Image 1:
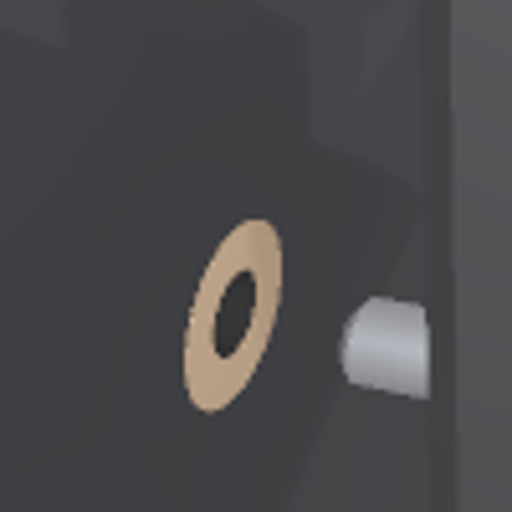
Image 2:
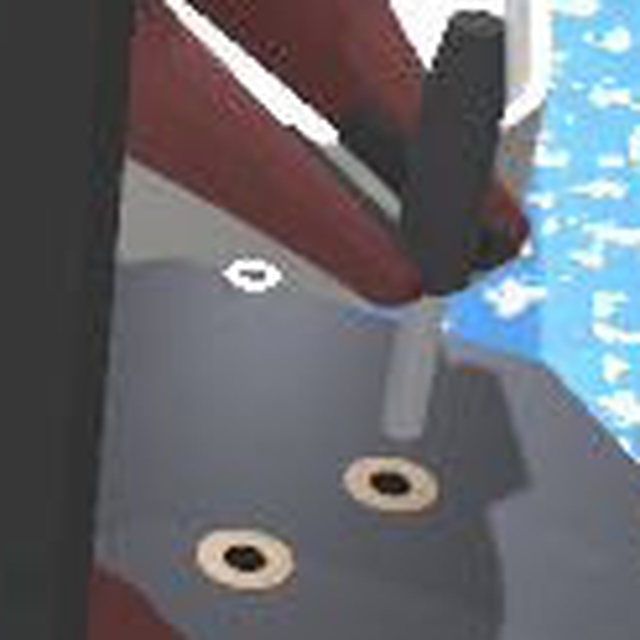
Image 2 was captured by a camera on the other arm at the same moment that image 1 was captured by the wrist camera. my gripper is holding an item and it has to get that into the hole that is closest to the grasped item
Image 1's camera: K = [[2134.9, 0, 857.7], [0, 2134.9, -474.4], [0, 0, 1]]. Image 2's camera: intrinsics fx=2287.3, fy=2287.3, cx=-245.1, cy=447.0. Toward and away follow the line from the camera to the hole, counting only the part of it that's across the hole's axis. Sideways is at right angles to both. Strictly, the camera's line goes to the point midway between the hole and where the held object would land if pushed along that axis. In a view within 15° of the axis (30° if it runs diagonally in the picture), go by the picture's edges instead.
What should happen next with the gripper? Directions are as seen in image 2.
It's lined up and straight, so push it straight in.
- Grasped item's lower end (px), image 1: [353, 337]
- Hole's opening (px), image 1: [234, 313]
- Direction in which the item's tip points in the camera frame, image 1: [-0.97, -0.10, 0.23]
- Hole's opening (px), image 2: [390, 484]
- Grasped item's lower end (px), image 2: [400, 432]
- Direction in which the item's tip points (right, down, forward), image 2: [0.01, 0.81, 0.58]
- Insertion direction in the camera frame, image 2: [0.01, 0.81, 0.58]
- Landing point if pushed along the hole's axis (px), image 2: [390, 484]
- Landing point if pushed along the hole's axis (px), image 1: [235, 313]

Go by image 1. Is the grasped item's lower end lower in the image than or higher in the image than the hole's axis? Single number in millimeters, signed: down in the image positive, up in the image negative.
0.0
